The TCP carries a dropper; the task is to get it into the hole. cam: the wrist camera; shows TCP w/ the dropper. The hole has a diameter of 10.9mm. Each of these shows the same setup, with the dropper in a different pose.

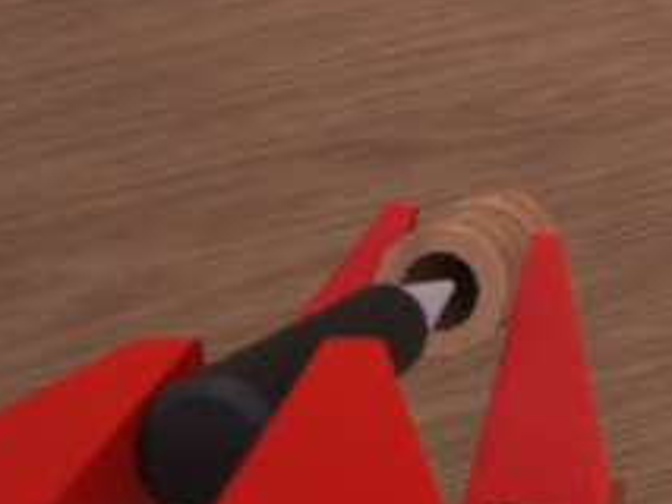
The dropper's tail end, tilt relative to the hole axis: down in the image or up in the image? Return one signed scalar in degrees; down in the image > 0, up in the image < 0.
0.0
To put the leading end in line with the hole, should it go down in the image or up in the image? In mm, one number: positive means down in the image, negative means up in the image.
+3.8
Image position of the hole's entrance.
(438, 292)

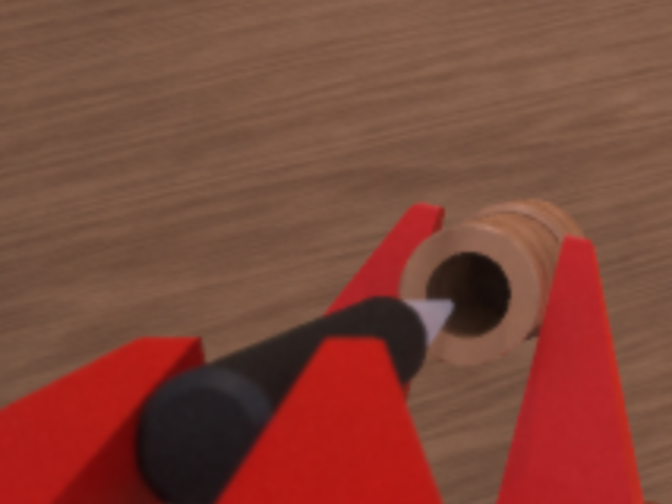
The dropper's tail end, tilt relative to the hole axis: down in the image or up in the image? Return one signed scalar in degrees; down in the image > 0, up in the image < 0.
0.0
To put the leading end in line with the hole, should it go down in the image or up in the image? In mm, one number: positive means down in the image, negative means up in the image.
0.0
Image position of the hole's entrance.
(468, 295)

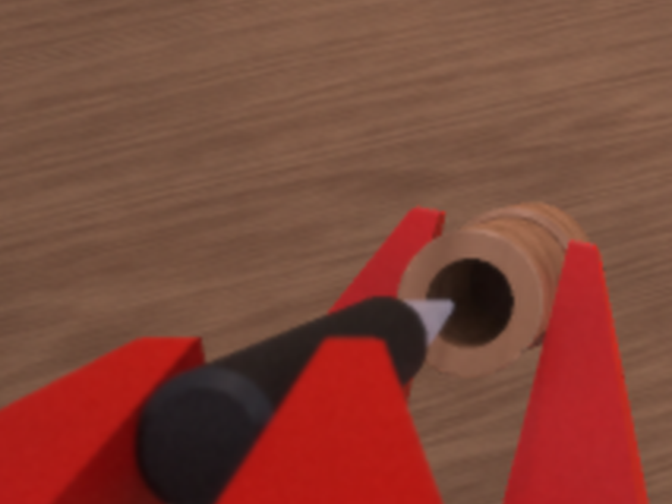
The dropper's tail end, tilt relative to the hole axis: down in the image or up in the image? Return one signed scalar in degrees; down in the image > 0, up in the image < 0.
+0.1
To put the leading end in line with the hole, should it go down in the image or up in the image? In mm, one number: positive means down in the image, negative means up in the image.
+0.3
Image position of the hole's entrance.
(469, 303)

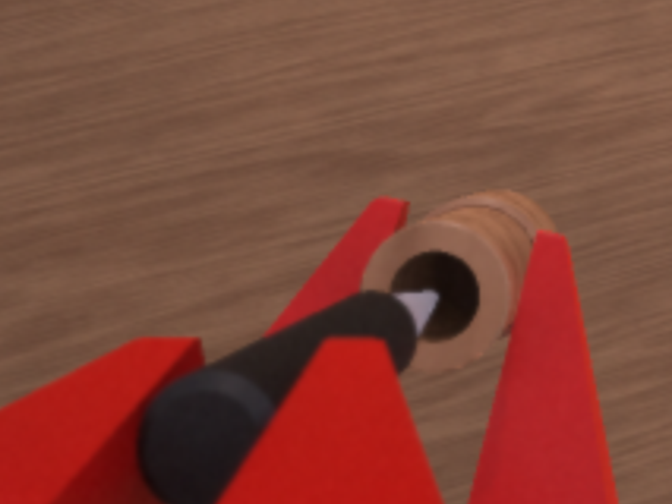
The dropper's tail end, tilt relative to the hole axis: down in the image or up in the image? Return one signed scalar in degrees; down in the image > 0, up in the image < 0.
0.0
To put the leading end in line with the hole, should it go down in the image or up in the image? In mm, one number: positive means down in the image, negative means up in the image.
+0.2
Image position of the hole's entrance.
(434, 296)

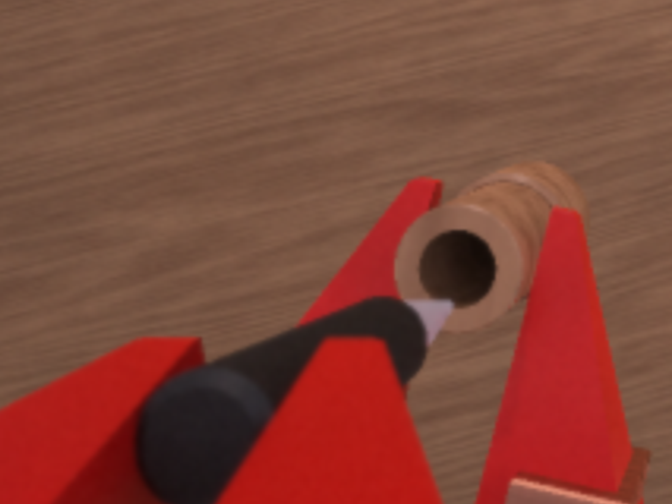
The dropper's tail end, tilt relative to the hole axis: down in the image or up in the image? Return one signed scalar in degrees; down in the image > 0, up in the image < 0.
-4.4
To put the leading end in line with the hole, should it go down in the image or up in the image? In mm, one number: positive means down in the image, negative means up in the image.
0.0
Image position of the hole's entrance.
(457, 269)

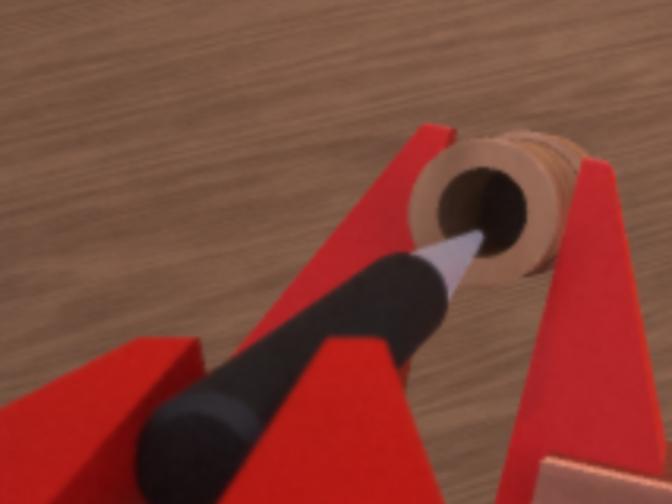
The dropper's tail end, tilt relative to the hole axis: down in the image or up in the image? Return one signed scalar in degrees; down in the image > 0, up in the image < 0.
+7.4
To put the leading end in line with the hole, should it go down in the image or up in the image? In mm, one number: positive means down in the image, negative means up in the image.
-2.7
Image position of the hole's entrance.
(482, 212)

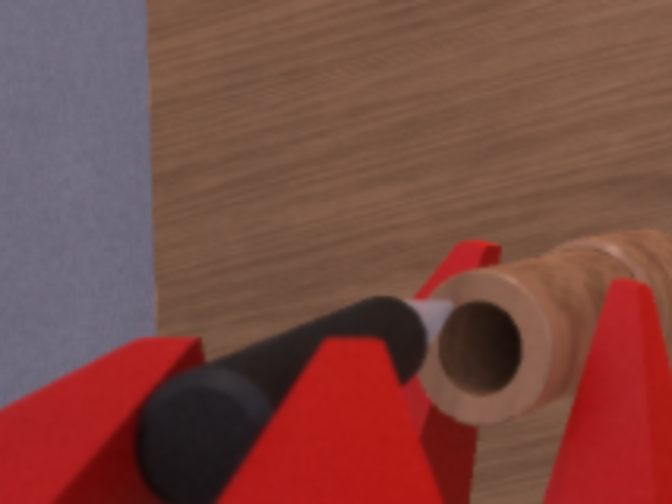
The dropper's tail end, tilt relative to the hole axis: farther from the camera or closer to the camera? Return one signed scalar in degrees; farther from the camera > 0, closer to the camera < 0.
-16.9
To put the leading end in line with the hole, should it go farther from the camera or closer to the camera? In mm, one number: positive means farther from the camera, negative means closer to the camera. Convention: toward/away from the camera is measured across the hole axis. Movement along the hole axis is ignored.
-2.8
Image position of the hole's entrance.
(479, 348)
